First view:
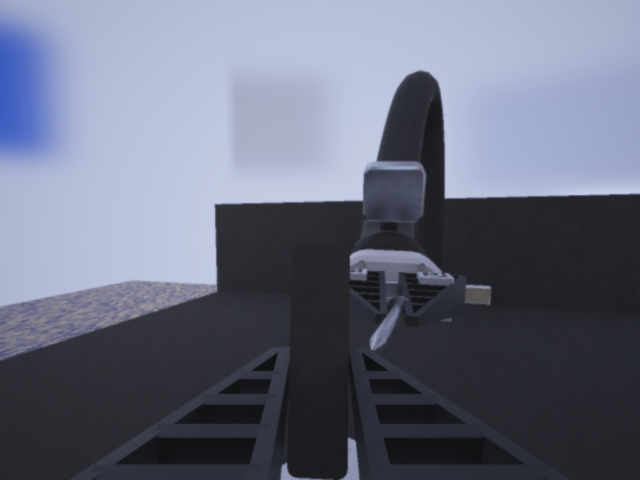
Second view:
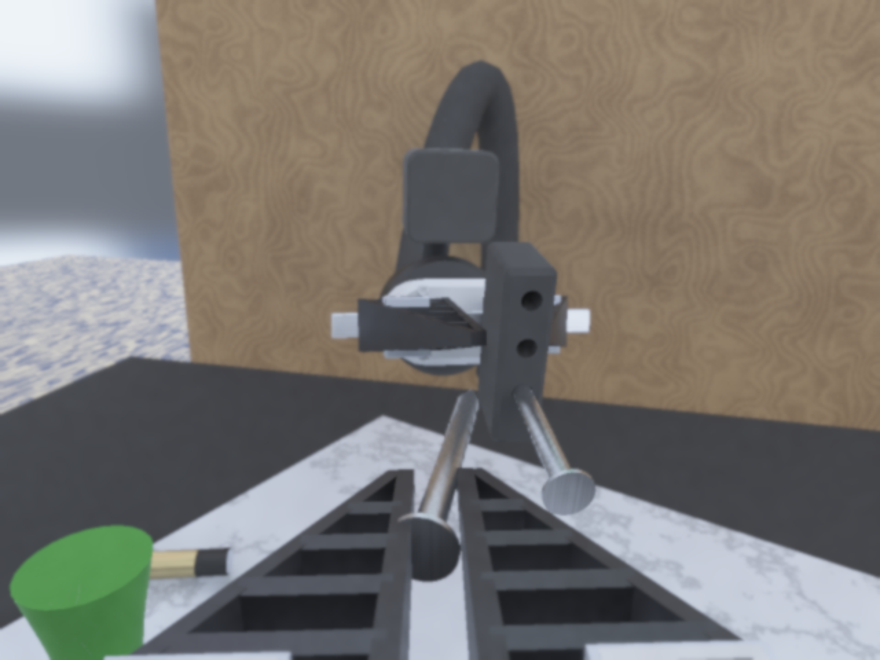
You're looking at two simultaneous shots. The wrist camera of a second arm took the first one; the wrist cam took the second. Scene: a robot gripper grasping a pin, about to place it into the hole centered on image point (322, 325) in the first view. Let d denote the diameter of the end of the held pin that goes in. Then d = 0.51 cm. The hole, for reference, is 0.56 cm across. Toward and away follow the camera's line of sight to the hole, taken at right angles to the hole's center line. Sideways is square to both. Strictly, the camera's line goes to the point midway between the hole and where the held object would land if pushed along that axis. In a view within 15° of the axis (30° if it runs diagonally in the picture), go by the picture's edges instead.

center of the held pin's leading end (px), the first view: (372,350)
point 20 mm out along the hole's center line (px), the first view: (324,317)
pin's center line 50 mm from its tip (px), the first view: (395,313)
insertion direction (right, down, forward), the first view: [-0.05, -0.08, -1.00]
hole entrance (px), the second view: (526,348)
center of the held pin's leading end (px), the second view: (471,390)
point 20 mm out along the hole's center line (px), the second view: (548,387)
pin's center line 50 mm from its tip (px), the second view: (436,505)
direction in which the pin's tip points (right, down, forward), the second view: [0.18, -0.28, 0.94]
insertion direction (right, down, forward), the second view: [-0.10, -0.42, 0.90]
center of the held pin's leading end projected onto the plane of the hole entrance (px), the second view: (467,377)
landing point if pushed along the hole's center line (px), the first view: (374,355)

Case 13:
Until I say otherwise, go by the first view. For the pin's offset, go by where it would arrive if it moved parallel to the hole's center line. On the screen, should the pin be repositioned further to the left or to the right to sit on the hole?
It should be repositioned further to the left.

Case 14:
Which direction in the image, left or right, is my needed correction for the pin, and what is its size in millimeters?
Left, 15 mm

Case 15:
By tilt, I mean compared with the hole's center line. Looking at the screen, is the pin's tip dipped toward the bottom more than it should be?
Yes

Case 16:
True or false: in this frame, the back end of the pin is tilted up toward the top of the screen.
True

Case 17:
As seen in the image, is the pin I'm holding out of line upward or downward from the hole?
downward

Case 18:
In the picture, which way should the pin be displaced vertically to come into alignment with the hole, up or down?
Up

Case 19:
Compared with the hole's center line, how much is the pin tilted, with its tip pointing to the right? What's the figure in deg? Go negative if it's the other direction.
-16

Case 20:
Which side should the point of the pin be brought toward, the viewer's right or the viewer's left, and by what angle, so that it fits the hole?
The viewer's right, 16°

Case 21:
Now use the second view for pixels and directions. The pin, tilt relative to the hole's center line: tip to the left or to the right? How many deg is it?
right, 11 degrees

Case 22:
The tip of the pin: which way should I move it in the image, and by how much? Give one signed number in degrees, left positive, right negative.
11°

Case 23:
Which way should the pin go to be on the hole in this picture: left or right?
right

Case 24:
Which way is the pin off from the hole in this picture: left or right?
left
